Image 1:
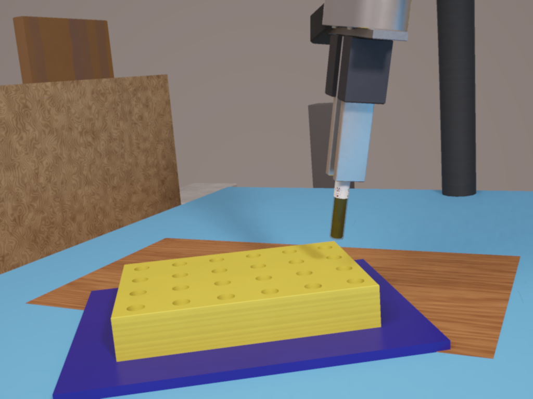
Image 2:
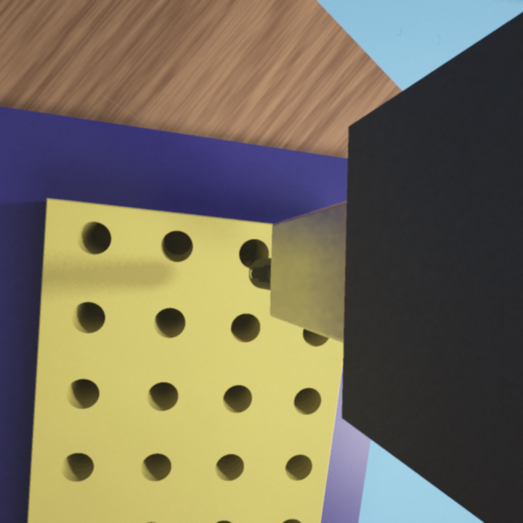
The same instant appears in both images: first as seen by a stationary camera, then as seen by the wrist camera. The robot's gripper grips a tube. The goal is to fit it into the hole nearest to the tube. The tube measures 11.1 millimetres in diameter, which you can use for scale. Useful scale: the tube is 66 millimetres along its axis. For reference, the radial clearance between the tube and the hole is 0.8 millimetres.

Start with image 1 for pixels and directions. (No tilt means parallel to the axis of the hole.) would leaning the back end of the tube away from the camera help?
yes
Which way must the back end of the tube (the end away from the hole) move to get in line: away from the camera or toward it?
Away from the camera
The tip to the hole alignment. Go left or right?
Right
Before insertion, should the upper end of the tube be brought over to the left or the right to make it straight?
left
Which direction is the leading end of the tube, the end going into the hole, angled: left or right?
left
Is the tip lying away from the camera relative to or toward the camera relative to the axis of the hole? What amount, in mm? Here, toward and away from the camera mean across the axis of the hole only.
0.7 mm toward
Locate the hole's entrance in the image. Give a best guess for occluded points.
(344, 268)
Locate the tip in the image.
(336, 237)
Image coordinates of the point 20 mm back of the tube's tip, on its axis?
(339, 213)
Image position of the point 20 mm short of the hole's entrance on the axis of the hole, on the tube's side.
(342, 243)
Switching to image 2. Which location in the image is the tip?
(262, 273)
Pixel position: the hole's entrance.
(254, 254)
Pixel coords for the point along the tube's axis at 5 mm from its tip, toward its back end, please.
(266, 273)
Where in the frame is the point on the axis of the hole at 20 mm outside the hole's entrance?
(262, 259)
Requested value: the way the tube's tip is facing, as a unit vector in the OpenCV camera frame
[-0.28, 0.00, 0.96]
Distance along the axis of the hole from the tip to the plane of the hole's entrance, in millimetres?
25.1 mm
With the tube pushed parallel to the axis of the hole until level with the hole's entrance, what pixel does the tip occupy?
(251, 265)
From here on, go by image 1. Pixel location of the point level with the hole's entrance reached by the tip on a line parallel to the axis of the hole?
(338, 268)
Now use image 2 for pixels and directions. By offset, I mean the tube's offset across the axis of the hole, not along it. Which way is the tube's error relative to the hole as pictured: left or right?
Left
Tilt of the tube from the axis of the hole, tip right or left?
Left
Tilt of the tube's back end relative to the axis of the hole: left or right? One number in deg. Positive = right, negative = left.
6
